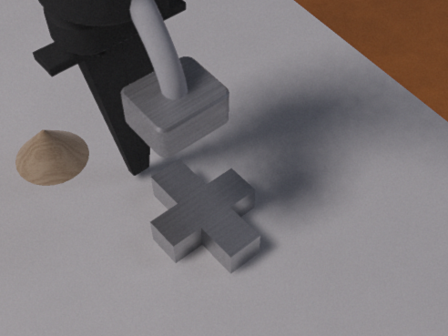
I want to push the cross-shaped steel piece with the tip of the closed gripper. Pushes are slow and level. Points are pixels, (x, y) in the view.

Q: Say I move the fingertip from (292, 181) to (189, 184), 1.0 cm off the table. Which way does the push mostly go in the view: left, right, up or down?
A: left

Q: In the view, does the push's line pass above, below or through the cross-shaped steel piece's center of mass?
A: Above it

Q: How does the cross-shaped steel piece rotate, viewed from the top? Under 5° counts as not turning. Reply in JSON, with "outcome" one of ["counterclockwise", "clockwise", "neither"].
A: {"outcome": "counterclockwise"}
